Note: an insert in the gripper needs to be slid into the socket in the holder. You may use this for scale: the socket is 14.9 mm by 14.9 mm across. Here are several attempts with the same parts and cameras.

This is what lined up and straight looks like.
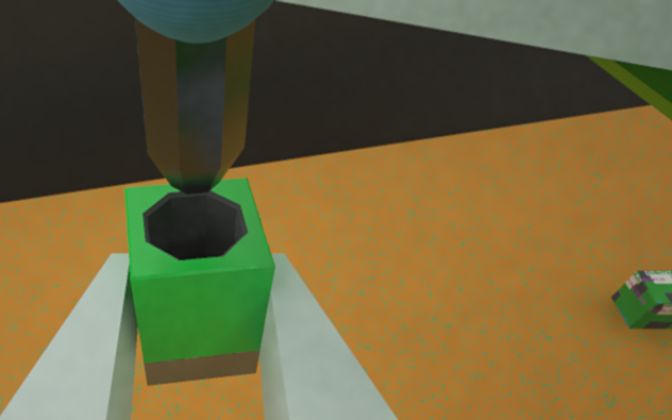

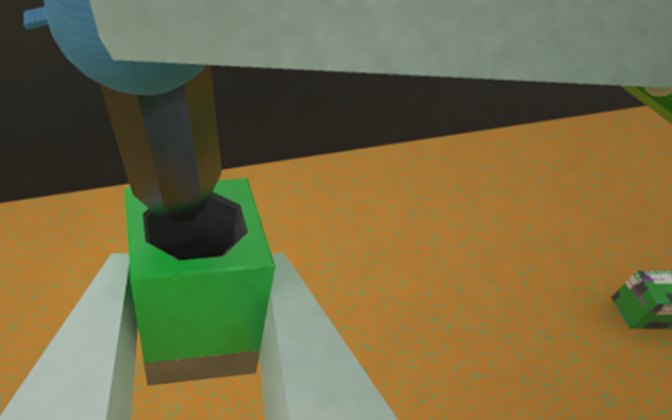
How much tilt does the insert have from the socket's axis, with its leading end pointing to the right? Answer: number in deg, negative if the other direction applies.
7.4

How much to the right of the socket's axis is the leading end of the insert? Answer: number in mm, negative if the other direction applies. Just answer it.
-2.1

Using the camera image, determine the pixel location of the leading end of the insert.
(180, 207)

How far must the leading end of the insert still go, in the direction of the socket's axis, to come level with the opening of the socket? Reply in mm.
3.4 mm
